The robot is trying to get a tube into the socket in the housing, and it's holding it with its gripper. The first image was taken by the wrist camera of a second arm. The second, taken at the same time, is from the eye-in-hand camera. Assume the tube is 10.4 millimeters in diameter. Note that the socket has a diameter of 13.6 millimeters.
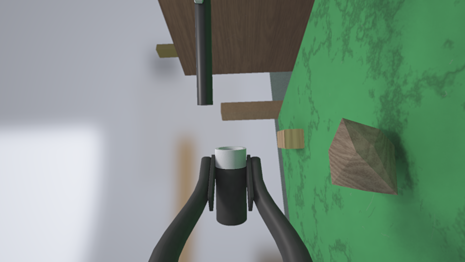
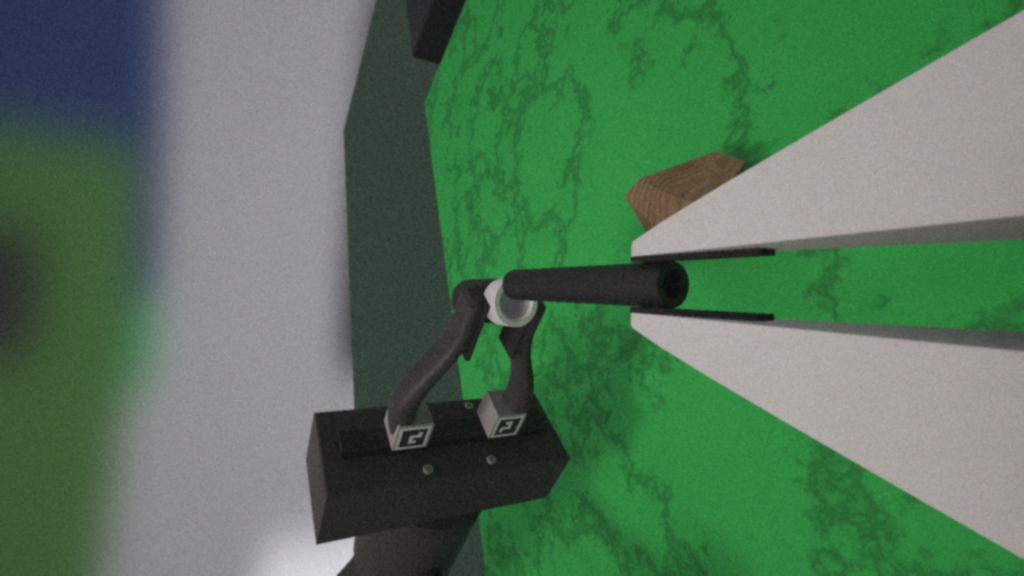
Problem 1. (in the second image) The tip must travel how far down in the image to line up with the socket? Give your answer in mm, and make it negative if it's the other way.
7
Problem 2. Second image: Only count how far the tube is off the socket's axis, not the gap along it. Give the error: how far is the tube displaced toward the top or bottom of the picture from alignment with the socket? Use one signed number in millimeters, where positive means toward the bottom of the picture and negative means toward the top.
-7 mm
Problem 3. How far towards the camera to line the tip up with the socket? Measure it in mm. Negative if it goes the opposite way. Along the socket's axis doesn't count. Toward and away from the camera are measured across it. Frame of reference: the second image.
-16
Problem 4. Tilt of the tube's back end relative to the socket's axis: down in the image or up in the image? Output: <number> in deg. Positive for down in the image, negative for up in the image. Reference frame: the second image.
0.0
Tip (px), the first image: (205, 105)
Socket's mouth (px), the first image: (230, 148)
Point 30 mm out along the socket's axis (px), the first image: (229, 100)
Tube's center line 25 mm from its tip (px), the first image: (204, 66)
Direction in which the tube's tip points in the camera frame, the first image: [0.02, 1.00, 0.06]
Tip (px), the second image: (515, 284)
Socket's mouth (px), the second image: (516, 302)
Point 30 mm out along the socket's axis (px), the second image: (558, 305)
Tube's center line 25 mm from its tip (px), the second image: (556, 284)
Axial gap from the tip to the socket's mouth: 28 mm
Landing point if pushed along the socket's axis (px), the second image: (480, 284)
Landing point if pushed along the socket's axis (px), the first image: (206, 147)
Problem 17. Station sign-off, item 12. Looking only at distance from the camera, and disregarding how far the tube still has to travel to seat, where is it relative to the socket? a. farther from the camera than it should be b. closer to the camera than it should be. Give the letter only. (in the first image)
a
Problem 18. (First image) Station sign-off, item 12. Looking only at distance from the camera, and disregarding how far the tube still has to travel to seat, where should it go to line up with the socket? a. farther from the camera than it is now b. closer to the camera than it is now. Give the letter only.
b
